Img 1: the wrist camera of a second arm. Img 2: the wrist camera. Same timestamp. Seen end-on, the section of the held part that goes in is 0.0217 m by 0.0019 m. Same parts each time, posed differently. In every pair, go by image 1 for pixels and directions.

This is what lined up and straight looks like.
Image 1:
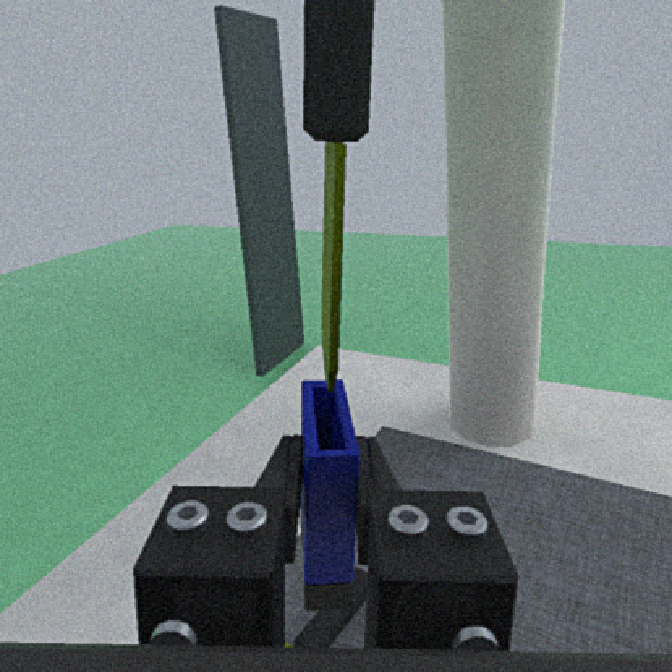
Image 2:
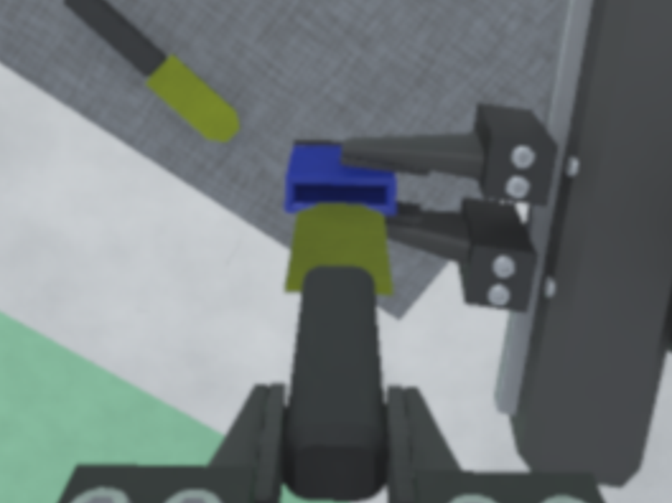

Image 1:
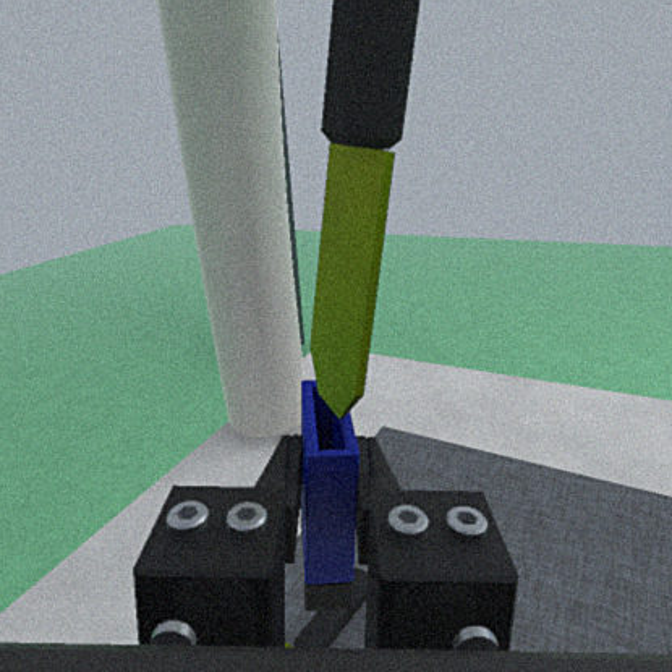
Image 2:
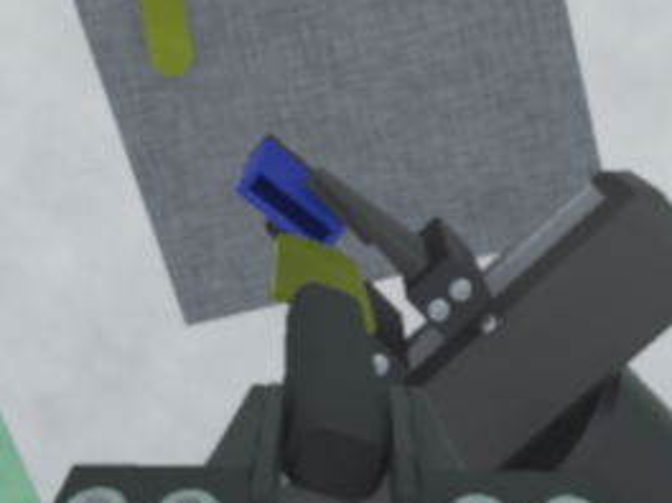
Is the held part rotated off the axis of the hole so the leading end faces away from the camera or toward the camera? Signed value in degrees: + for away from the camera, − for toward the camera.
-1.7
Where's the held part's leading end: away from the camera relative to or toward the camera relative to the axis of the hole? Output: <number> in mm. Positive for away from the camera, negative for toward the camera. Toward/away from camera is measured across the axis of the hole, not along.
-9
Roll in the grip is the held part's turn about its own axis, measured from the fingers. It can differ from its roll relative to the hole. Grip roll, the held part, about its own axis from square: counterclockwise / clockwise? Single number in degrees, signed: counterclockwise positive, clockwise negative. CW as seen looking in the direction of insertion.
-19.9
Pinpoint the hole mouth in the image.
(327, 412)
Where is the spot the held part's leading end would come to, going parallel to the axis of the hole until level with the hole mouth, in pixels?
(329, 438)

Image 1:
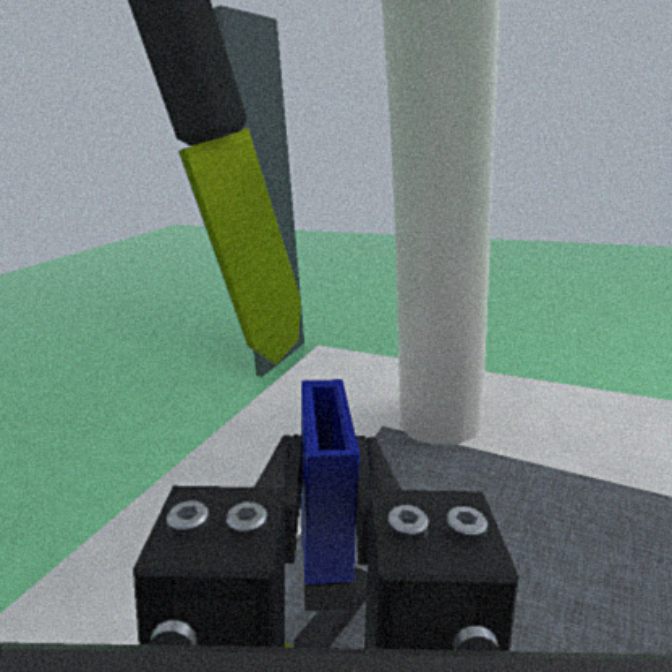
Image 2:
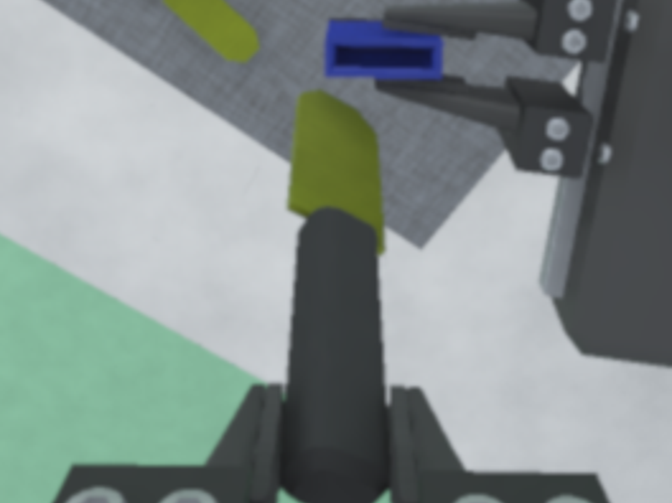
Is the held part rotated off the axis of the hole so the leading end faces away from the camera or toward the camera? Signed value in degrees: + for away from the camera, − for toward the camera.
1.6
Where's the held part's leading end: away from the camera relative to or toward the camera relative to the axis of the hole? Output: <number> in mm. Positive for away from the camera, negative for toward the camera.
11
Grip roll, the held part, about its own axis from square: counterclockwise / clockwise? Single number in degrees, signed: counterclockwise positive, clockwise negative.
-31.3
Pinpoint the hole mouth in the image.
(327, 412)
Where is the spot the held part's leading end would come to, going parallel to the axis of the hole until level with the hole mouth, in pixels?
(286, 387)

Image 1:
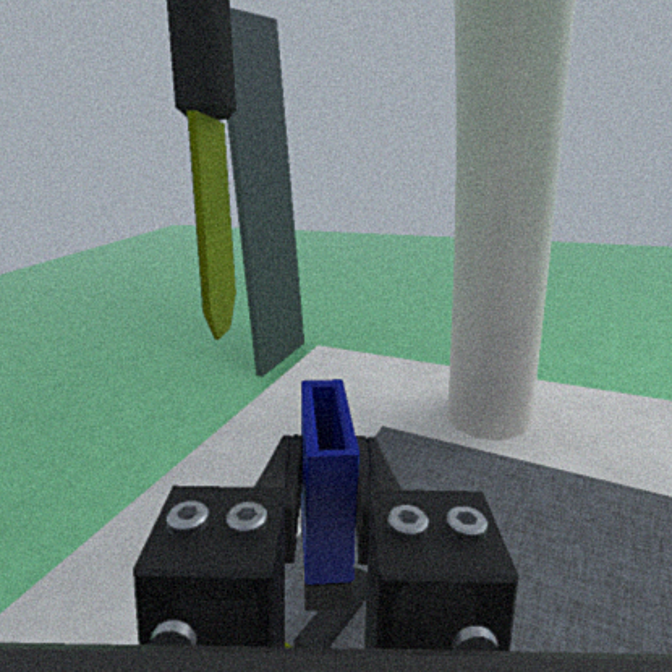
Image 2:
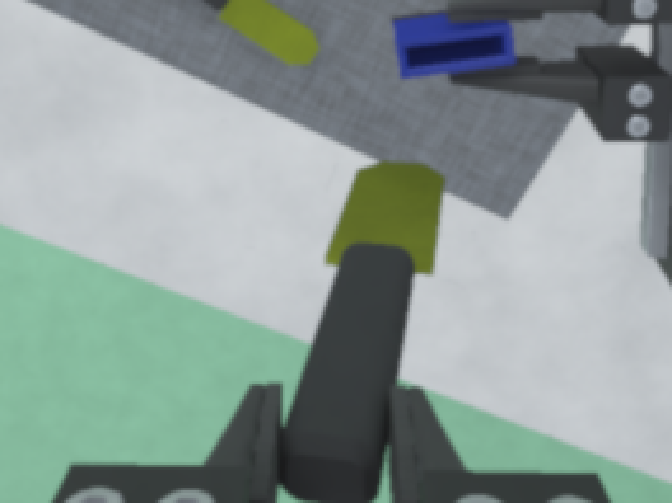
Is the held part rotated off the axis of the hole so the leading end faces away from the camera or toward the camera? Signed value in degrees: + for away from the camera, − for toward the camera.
-8.5
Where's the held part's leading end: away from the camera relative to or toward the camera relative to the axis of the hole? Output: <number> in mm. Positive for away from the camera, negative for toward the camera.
18
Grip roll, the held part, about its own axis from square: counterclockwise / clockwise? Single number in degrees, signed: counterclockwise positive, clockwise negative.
0.5
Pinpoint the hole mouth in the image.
(327, 412)
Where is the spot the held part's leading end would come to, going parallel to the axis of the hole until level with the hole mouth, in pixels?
(224, 377)

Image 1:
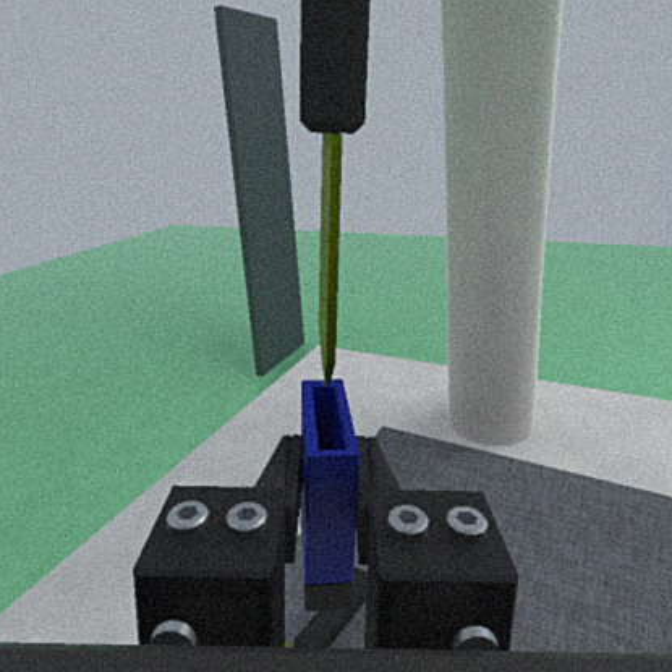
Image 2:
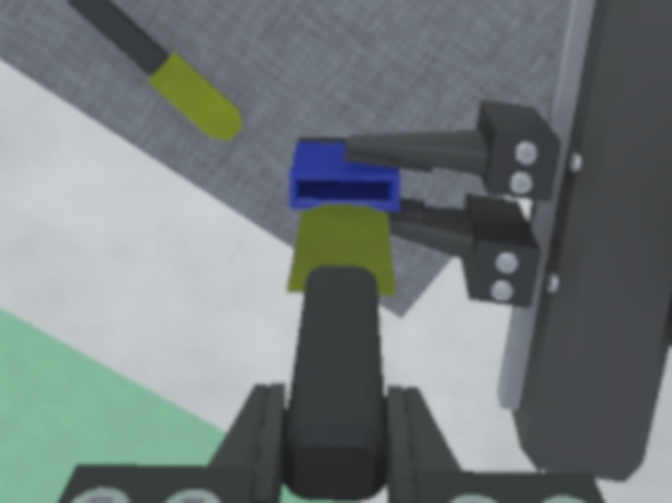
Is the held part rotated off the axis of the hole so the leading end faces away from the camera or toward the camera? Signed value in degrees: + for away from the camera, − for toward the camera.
-0.6
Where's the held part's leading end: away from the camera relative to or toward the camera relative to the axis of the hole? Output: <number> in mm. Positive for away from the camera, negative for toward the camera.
0
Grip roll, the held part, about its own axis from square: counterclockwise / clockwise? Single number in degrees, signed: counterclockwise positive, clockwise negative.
0.0
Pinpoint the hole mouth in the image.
(327, 412)
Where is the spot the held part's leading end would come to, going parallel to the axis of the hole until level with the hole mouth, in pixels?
(324, 412)

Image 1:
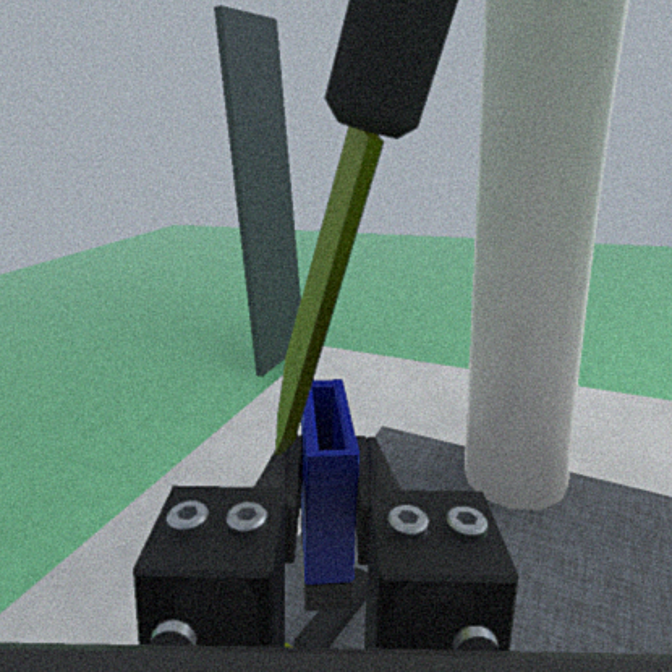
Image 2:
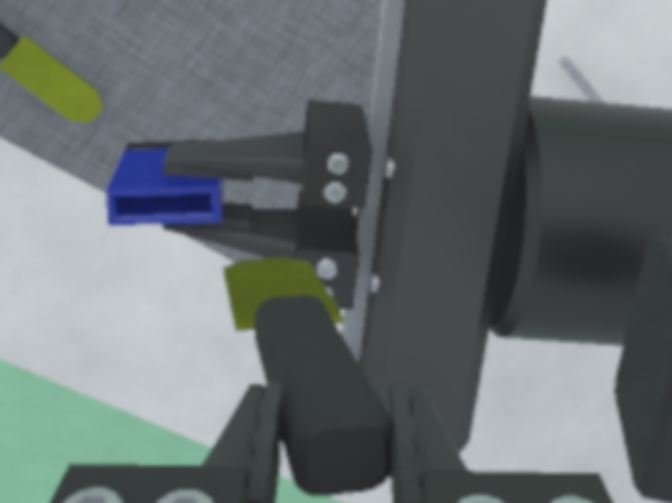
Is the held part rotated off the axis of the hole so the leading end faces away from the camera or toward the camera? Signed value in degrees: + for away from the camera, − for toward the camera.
5.0
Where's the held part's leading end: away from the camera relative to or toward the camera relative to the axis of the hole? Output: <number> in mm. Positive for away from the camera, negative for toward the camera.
-27
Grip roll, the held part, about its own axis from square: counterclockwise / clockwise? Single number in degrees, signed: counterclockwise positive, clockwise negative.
1.8
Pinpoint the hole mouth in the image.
(327, 412)
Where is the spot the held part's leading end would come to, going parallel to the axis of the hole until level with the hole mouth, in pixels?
(279, 498)
